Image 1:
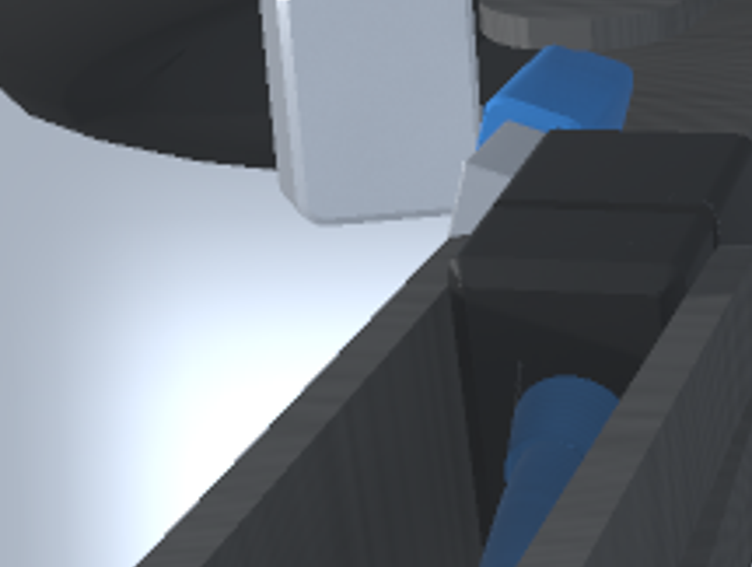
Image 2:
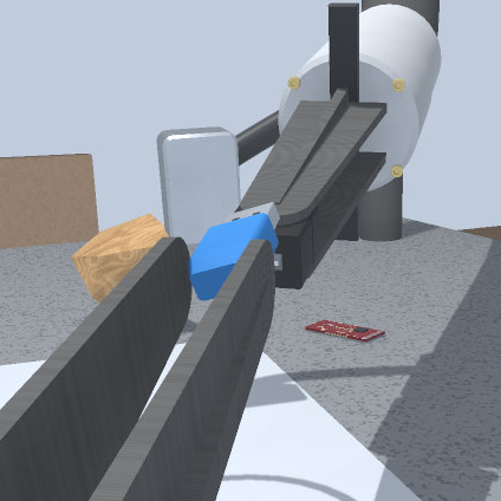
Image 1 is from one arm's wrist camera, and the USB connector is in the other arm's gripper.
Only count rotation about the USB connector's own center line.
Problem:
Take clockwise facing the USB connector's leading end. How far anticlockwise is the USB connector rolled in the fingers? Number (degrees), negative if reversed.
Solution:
-17
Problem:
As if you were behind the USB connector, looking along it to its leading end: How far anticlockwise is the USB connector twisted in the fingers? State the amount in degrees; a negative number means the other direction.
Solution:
17
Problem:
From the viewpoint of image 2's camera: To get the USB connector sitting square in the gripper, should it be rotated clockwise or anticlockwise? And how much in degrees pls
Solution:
17° clockwise
